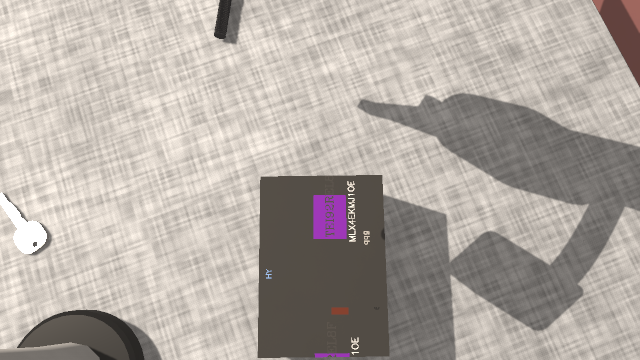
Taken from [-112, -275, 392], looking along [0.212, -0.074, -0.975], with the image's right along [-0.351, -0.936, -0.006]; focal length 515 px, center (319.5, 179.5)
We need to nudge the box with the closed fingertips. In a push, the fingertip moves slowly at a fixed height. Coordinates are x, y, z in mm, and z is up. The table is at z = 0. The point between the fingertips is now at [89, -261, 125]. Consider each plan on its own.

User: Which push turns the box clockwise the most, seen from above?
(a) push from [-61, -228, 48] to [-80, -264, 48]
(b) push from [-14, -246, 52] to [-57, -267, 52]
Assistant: (b)

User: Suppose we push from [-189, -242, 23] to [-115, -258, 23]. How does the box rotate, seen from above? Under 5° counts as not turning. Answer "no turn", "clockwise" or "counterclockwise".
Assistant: clockwise

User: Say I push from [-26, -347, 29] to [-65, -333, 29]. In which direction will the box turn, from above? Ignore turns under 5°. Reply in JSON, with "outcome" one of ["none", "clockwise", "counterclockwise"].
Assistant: {"outcome": "clockwise"}

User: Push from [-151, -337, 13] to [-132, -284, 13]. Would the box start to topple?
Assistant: No.

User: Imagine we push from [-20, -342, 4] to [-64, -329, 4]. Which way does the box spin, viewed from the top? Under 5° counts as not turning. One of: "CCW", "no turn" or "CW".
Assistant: CW

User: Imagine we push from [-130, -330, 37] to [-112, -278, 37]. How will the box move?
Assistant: It slides, and turns clockwise by about 25° (seen from above).
